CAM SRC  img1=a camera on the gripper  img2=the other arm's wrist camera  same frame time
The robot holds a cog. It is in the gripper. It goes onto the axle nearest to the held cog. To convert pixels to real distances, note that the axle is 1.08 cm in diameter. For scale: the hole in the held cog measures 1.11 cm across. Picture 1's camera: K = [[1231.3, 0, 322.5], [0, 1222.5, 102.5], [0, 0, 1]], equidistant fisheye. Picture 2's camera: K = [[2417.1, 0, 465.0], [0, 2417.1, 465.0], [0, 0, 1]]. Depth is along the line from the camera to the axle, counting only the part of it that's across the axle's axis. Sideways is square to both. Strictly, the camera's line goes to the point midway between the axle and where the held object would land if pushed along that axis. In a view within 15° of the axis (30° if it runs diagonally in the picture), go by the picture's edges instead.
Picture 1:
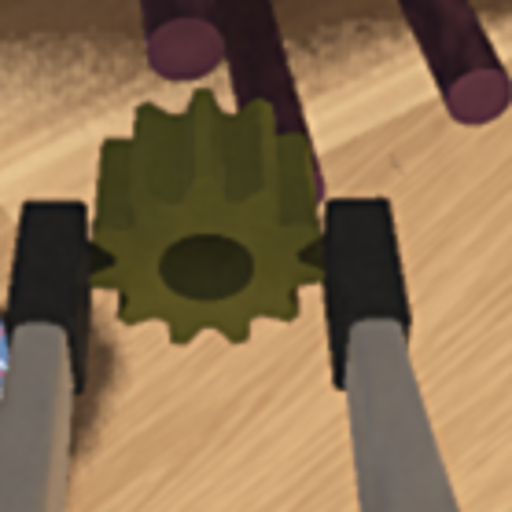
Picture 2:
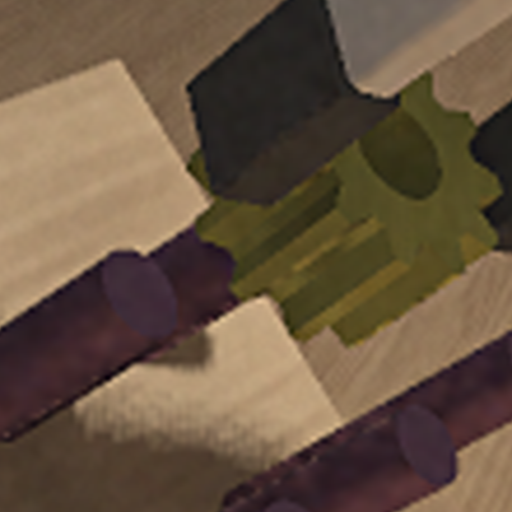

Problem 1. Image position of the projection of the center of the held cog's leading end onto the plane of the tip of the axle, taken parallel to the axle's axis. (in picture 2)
(148, 323)
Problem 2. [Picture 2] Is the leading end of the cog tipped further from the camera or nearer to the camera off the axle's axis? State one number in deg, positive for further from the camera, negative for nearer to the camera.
5
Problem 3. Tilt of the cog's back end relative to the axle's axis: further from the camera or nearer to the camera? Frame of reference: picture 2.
Nearer
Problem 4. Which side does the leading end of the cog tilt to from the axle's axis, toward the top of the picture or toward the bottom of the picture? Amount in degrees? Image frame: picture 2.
4° down
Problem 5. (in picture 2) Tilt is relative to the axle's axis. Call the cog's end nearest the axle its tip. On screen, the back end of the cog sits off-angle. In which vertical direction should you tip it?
Down
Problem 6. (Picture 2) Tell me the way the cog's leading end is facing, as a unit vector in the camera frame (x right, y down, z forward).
[-0.66, 0.41, 0.63]
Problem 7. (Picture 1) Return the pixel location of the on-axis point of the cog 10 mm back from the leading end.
(206, 230)
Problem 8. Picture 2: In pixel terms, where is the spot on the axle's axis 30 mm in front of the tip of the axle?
(338, 163)
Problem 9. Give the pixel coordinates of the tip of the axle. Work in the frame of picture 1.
(185, 50)
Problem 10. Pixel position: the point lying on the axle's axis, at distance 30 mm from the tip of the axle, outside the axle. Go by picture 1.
(211, 193)
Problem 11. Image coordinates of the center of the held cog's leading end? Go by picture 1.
(205, 176)
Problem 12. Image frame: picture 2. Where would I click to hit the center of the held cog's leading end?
(295, 229)
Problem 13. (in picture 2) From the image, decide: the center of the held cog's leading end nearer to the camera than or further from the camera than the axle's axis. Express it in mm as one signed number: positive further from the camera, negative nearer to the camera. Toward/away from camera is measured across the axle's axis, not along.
-2
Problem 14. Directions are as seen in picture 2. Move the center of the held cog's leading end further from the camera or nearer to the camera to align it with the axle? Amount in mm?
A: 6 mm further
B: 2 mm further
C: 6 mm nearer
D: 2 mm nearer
B
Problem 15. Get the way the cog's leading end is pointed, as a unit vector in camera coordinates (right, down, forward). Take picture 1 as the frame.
[-0.08, -0.60, 0.80]
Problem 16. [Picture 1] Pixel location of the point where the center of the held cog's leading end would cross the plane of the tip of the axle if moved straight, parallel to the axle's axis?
(186, 72)
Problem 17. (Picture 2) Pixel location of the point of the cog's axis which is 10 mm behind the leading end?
(357, 181)
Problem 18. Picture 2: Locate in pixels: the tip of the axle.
(140, 293)
